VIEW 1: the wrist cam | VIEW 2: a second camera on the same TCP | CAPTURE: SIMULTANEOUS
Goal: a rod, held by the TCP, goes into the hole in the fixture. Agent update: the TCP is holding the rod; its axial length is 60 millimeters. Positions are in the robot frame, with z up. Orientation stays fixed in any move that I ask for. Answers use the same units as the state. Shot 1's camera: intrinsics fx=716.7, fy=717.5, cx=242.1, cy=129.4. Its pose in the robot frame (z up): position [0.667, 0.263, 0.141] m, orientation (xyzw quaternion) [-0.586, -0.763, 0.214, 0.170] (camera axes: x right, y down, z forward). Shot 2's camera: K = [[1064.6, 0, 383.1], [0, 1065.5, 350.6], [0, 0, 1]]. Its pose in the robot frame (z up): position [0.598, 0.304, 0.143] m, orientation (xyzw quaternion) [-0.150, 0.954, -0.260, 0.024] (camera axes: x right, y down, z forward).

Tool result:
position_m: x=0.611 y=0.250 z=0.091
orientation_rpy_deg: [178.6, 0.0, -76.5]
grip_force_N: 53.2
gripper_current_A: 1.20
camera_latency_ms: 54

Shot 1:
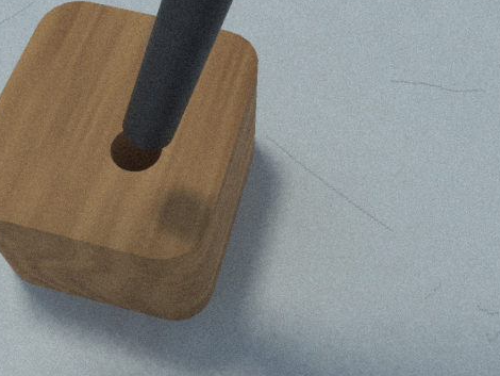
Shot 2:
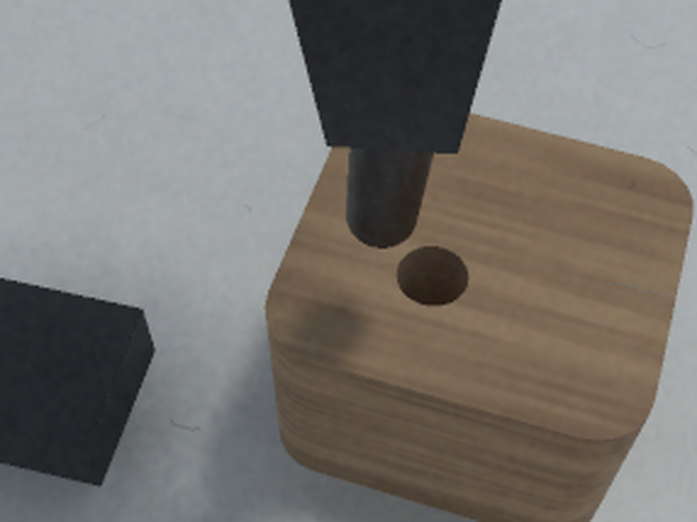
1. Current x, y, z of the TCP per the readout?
x=0.611 y=0.250 z=0.091
